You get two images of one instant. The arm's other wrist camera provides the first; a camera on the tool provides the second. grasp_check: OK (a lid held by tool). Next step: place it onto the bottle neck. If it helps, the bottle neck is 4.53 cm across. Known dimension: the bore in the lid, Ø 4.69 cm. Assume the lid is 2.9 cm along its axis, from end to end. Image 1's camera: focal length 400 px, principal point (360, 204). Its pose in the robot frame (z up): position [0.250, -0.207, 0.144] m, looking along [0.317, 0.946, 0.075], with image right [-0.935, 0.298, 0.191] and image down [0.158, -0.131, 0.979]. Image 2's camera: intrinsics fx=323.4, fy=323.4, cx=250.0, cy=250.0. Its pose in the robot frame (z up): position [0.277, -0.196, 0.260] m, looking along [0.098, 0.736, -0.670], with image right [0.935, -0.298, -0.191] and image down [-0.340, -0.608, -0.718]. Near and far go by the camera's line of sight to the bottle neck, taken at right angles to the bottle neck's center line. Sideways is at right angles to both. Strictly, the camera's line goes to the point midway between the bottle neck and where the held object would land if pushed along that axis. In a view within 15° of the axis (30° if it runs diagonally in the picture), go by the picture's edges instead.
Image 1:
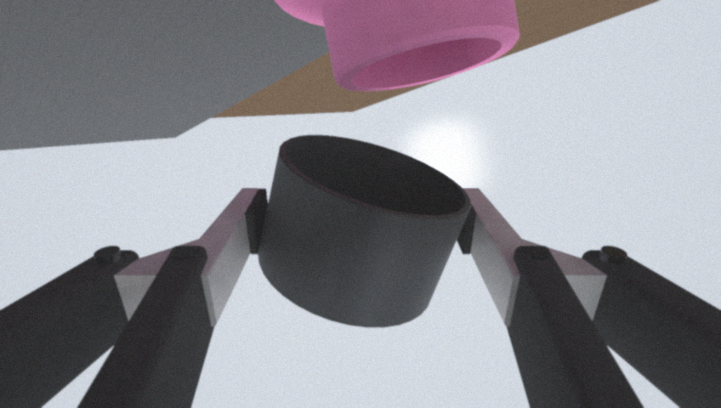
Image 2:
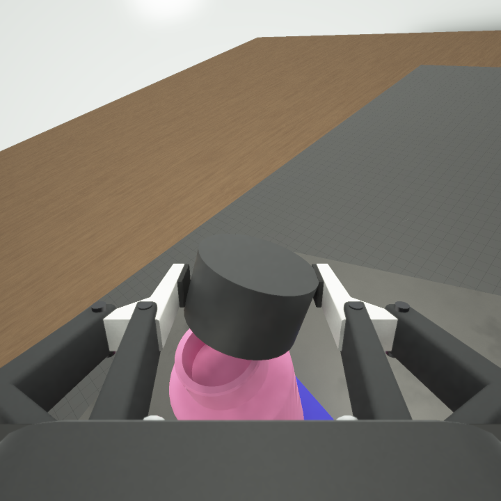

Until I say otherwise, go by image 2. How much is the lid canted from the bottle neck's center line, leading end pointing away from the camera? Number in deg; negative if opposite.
-9
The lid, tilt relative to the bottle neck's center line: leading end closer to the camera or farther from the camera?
closer
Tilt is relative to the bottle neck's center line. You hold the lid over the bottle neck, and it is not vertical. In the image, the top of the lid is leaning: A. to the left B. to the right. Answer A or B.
B
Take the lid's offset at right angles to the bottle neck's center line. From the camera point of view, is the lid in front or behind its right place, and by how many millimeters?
In front, 6 mm
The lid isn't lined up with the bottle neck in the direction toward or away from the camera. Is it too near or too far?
Too near
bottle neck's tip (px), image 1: (424, 66)
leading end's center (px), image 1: (377, 169)
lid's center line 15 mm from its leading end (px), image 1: (361, 220)
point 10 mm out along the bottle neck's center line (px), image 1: (431, 106)
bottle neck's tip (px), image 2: (218, 349)
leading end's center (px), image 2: (240, 318)
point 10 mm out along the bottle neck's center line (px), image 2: (212, 338)
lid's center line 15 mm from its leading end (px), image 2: (250, 290)
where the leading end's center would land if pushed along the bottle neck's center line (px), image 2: (250, 346)
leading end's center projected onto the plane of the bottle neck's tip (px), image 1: (359, 79)
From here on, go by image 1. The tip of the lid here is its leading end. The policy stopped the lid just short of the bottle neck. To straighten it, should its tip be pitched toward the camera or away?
Its tip should be pitched away from the camera.
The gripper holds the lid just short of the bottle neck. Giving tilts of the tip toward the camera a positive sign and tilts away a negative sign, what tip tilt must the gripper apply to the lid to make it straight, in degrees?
-18°
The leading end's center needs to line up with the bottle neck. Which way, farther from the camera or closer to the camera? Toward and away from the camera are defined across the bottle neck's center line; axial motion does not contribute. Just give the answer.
farther
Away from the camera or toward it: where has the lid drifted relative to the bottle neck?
Toward it
